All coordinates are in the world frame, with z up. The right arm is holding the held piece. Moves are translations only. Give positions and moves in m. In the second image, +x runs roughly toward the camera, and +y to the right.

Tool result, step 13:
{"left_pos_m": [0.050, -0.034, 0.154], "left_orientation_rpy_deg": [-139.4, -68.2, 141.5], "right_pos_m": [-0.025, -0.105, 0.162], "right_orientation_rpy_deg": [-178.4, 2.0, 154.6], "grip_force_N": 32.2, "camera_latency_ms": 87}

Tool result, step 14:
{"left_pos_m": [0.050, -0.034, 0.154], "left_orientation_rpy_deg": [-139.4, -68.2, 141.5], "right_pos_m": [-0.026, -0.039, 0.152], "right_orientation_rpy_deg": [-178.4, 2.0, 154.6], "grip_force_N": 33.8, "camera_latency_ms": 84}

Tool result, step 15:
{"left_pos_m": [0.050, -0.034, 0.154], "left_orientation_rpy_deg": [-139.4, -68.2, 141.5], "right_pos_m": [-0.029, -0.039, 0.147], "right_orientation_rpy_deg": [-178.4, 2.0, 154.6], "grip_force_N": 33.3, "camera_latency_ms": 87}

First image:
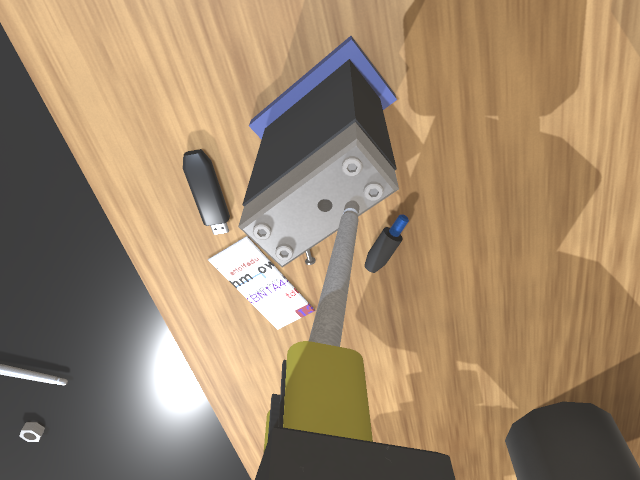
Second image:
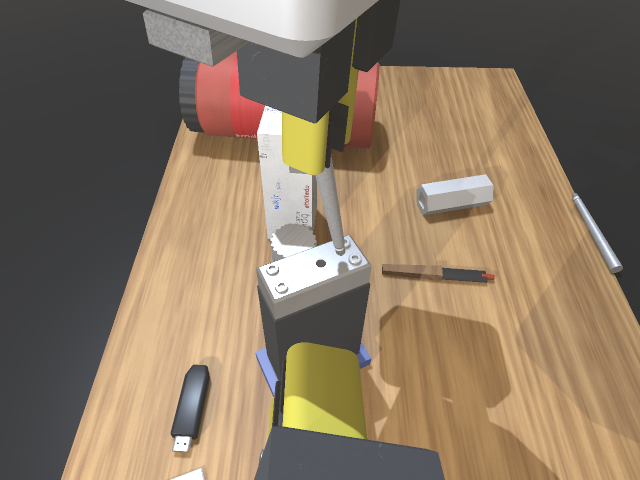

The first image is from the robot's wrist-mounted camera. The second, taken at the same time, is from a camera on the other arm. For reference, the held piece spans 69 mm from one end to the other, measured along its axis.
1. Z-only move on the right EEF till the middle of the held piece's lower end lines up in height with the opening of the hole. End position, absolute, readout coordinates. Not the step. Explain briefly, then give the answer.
Now at [-0.029, -0.039, 0.147]
Move by [0.000, 0.000, -0.005]
x: -0.029 + 0.000 = -0.029
y: -0.039 + 0.000 = -0.039
z: 0.147 - 0.005 = 0.142
Answer: [-0.029, -0.039, 0.142]

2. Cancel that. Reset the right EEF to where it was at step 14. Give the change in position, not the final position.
[0.003, 0.000, 0.005]
